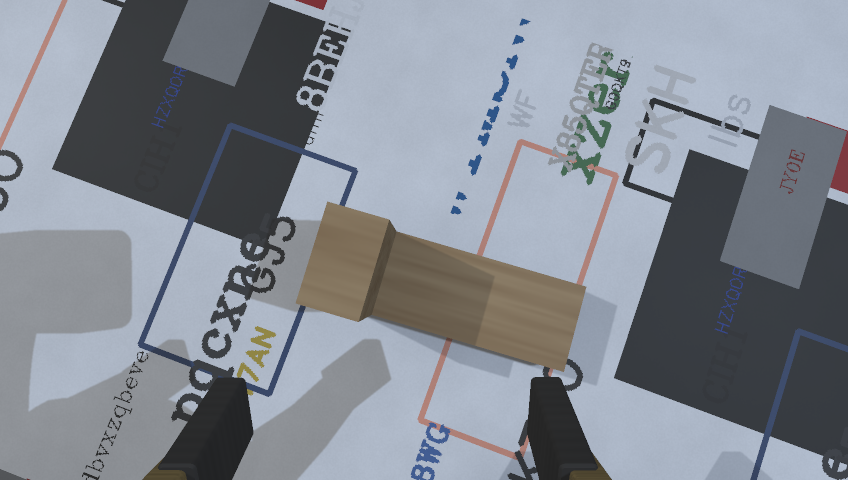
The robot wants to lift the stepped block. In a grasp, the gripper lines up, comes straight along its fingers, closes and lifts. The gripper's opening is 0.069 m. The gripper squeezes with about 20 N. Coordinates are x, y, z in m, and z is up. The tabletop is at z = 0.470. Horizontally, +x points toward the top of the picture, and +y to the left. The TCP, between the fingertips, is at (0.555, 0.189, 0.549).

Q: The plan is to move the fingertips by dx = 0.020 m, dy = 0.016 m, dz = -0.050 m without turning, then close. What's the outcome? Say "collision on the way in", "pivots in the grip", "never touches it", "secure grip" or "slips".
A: secure grip

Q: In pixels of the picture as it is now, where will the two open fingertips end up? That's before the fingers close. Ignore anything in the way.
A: (256, 314) and (452, 313)
